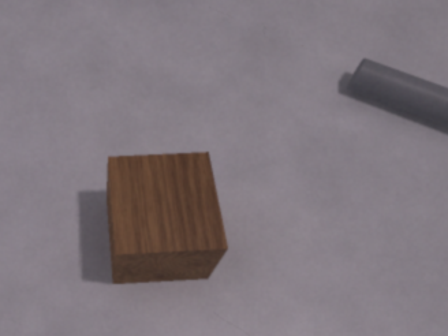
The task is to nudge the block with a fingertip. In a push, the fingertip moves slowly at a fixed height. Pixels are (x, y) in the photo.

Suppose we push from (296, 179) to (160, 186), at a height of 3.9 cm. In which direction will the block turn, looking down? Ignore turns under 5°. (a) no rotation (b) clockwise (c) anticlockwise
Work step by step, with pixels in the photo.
In the photo, it goes mostly left.
The center of mass is at (159, 219). Projected to the push's height, it's at (163, 205).
The push's line passes above the center of mass.
Pushing left, above the center of mass, turns it counterclockwise.
Answer: c
